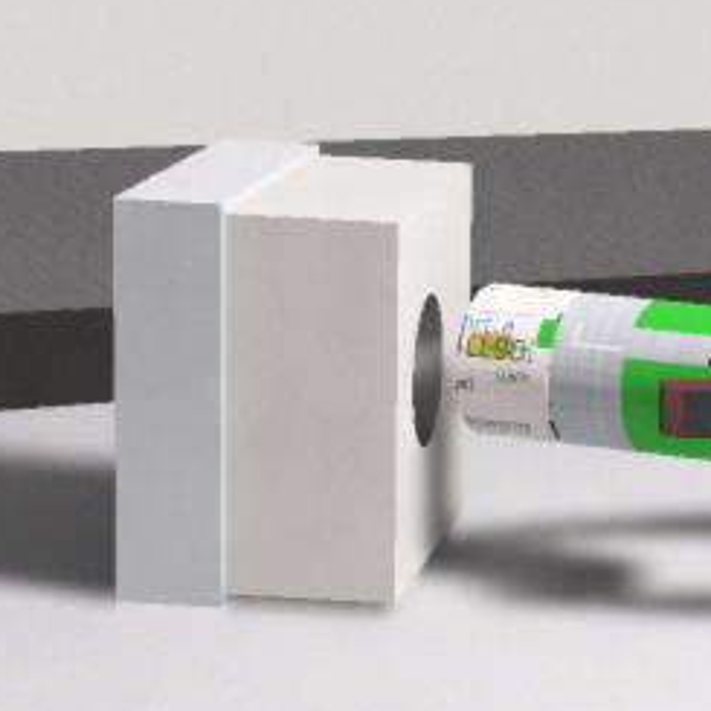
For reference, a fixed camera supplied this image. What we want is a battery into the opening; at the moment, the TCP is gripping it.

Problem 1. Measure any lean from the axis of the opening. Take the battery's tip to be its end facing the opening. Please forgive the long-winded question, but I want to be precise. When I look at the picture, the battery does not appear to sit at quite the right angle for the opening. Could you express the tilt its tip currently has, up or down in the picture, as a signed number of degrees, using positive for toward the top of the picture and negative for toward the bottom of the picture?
+3°
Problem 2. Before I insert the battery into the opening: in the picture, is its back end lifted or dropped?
Dropped
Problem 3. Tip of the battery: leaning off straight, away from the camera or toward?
Away
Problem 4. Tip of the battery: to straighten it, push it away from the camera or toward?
Toward
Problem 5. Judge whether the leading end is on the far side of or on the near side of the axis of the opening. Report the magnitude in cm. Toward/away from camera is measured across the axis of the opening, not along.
Hard to tell from this view: somewhere between 0.20 cm to the near side and 1.20 cm to the far side. A closer look or another angle would help.
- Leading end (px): (487, 358)
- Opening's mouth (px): (428, 370)
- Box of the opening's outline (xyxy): [412, 292, 442, 447]
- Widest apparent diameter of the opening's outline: 154 px
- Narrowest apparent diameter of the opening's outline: 29 px
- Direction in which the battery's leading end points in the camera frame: [-0.96, -0.10, 0.27]
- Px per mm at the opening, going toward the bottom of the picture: 4.6
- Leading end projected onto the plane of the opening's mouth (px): (434, 355)
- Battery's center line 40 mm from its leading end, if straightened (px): (670, 368)
